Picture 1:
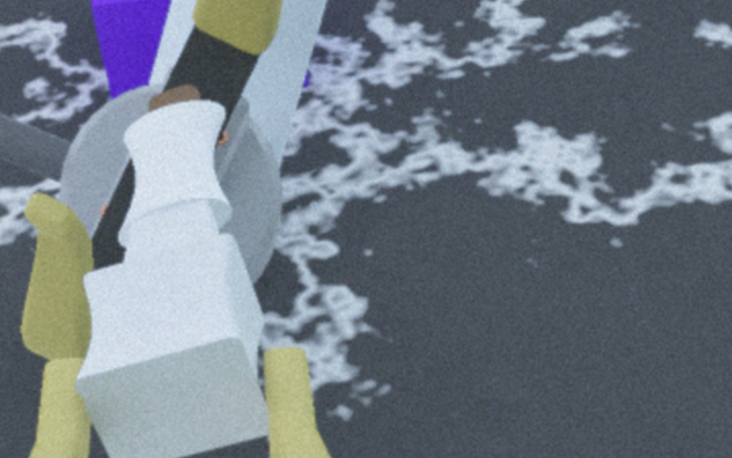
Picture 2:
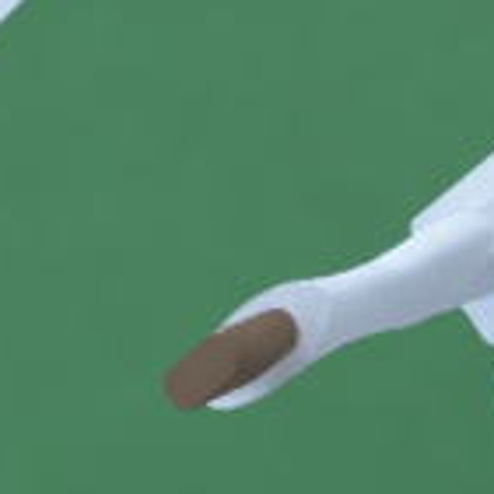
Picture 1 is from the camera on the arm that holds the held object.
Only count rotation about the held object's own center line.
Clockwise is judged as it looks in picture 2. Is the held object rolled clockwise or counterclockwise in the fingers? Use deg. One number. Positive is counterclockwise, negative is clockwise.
-15
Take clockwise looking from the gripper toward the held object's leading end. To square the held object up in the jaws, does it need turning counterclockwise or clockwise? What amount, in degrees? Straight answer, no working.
Clockwise, 15°
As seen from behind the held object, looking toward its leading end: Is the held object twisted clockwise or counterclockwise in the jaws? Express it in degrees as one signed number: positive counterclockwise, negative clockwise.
15
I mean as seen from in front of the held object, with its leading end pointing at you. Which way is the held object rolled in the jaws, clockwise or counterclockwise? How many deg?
Clockwise, 15°
